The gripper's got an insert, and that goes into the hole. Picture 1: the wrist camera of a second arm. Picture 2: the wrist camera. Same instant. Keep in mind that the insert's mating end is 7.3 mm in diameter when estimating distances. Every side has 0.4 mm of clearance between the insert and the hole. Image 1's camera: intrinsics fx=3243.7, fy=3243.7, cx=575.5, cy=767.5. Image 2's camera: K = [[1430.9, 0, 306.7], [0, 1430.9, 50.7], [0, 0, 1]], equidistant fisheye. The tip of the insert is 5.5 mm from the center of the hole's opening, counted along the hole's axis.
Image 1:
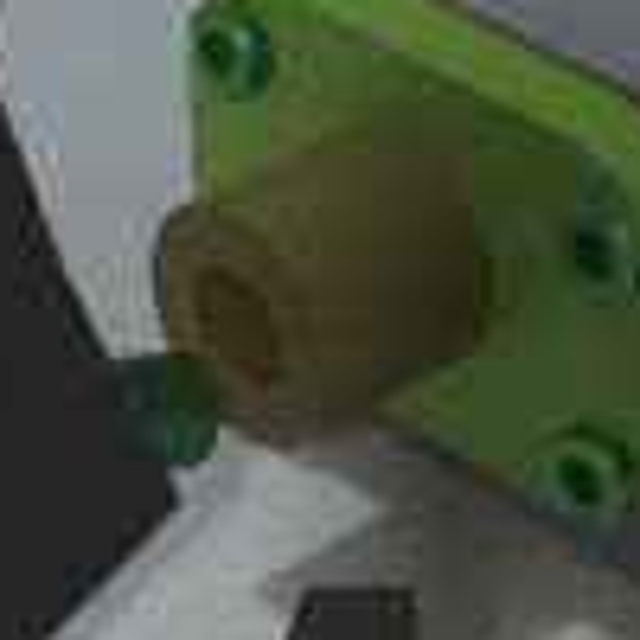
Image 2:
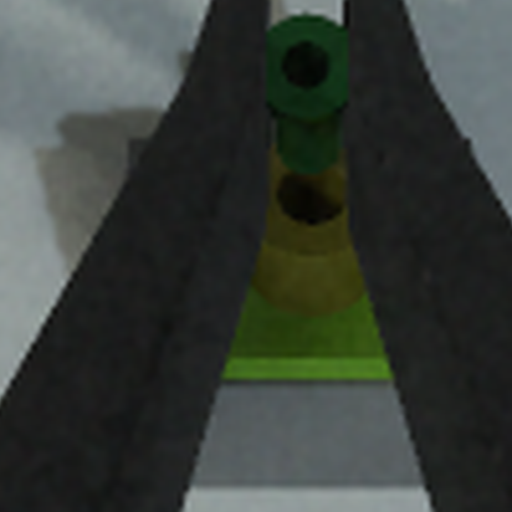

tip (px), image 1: (177, 411)
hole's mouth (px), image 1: (238, 329)
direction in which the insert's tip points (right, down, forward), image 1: [0.62, -0.17, 0.76]
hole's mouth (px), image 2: (312, 193)
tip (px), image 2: (308, 142)
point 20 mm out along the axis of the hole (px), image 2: (312, 85)
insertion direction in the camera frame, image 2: [0.00, 0.63, 0.78]
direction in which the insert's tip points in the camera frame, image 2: [0.01, 0.31, 0.95]
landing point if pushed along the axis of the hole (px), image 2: (308, 170)
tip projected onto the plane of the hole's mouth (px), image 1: (244, 375)
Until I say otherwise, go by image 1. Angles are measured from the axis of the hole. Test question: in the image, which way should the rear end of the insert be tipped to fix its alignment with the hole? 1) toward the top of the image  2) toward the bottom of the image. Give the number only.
2
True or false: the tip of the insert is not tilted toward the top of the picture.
True
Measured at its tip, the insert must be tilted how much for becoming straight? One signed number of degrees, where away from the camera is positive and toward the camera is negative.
-14°
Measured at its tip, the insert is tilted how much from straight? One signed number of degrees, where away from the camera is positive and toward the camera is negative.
+14°
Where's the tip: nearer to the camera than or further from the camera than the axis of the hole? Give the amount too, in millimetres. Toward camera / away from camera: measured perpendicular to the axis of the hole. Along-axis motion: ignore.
further, 2 mm
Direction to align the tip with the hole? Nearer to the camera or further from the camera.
nearer
